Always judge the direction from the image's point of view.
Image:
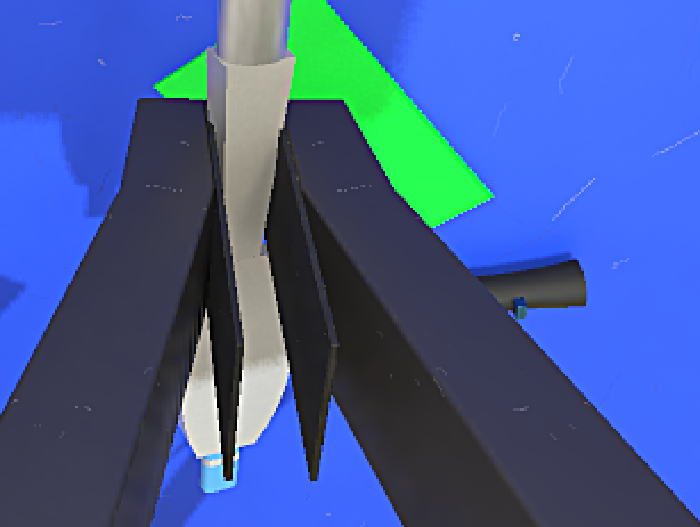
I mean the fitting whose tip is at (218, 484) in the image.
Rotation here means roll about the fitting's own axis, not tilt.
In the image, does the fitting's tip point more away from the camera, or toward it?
away
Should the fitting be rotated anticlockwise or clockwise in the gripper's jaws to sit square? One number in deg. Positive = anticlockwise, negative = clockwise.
-20
